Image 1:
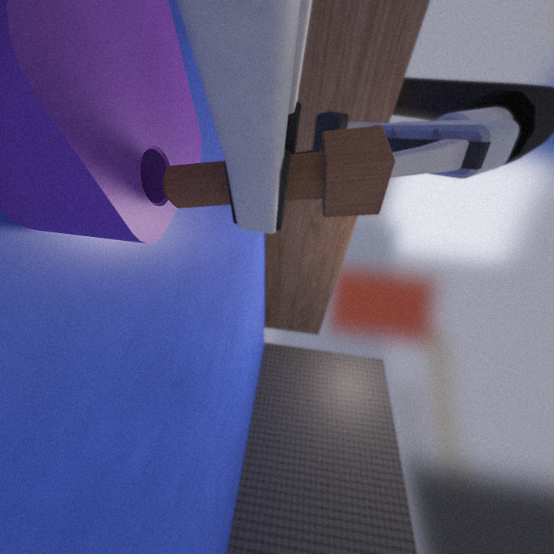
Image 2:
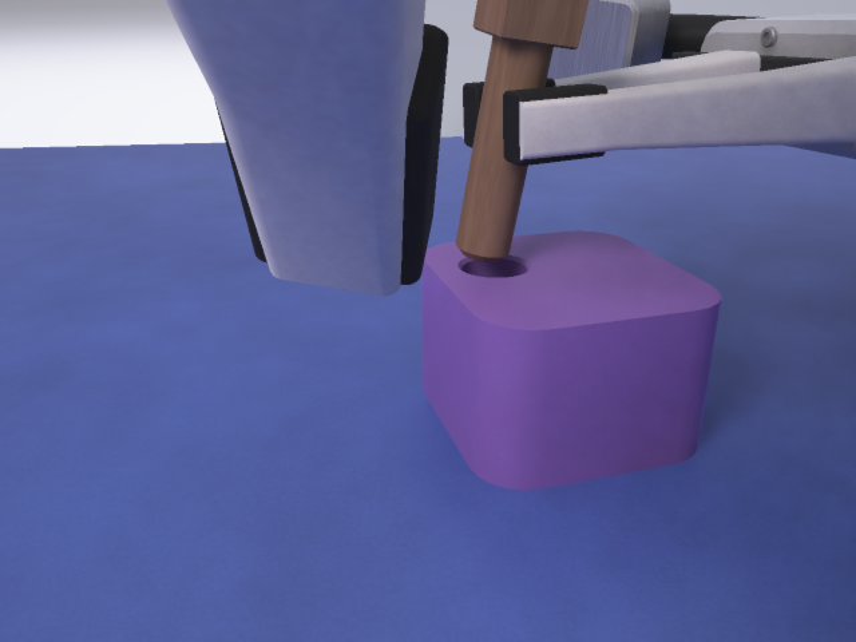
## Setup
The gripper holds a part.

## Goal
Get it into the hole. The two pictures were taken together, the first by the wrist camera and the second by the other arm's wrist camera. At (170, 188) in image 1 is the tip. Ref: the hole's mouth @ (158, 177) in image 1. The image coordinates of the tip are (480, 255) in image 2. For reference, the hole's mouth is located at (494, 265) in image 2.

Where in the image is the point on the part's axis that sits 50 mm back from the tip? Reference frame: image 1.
(331, 175)

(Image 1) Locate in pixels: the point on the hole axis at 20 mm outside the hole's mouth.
(222, 183)

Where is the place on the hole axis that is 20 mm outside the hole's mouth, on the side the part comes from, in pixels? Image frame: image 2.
(497, 180)

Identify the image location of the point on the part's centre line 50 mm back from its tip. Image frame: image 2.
(526, 25)

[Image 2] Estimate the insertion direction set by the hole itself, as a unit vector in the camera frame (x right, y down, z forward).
[0.01, 0.92, 0.39]

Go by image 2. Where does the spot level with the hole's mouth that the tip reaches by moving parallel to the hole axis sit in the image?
(480, 266)

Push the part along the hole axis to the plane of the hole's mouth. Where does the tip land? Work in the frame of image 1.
(162, 187)

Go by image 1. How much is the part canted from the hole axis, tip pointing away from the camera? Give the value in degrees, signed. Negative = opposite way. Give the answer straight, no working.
1

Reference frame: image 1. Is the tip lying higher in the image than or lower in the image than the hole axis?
lower

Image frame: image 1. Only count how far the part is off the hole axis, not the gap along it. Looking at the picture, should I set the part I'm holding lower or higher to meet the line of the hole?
higher

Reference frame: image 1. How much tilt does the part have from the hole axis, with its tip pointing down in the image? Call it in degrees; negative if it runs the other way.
9

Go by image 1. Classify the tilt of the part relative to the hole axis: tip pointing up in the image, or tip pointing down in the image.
down

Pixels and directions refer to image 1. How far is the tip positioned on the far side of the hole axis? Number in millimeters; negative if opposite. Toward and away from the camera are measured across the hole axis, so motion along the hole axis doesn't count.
1.9

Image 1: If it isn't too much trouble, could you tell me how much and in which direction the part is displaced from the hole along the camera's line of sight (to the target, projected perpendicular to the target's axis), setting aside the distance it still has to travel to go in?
1.9 mm away from the camera

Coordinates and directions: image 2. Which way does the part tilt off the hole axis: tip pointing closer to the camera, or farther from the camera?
farther
